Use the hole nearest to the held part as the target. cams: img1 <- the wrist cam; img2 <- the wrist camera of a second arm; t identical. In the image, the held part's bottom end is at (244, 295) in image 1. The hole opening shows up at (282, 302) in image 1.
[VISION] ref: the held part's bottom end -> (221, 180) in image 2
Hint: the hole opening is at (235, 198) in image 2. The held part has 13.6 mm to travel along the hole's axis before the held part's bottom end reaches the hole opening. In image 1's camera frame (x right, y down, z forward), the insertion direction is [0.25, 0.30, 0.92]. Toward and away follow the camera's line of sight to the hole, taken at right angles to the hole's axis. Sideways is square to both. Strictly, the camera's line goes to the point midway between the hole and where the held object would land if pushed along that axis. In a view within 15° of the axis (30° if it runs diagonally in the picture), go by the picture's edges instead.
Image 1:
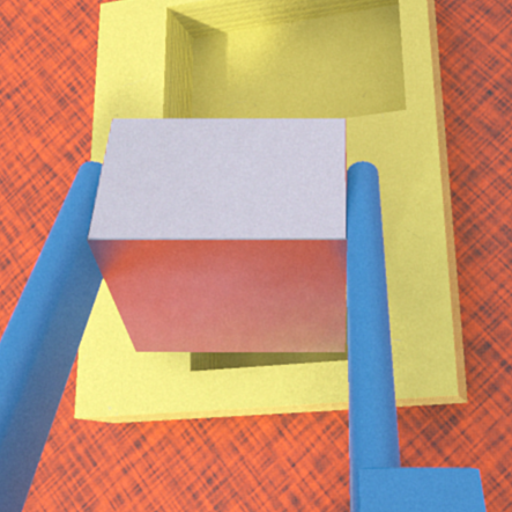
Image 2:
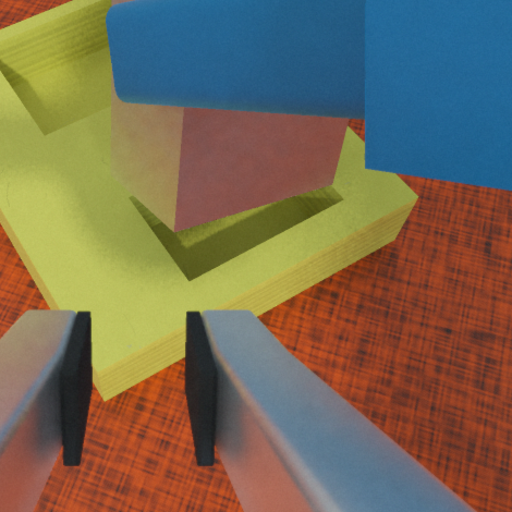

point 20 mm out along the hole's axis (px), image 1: (259, 288)
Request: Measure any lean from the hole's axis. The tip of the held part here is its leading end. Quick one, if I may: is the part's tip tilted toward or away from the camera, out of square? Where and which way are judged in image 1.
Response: Away
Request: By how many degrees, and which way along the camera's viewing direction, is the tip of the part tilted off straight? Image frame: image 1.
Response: 3° away from the camera
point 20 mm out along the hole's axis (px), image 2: (242, 156)
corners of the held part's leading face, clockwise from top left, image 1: (152, 243), (344, 243), (345, 352), (136, 352)
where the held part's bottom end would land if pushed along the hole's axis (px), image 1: (260, 304)
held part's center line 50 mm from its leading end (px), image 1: (225, 188)
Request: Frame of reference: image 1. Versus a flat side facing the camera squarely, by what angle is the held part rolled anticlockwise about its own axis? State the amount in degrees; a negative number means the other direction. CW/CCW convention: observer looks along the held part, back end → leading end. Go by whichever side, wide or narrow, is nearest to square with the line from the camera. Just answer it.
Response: -12
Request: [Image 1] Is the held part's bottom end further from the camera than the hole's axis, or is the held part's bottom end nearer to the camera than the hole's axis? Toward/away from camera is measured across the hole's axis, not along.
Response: further
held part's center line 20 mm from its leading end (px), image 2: (229, 116)
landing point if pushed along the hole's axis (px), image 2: (218, 207)
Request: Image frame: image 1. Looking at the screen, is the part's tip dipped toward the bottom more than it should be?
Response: Yes
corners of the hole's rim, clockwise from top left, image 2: (128, 197), (276, 125), (344, 199), (189, 281)
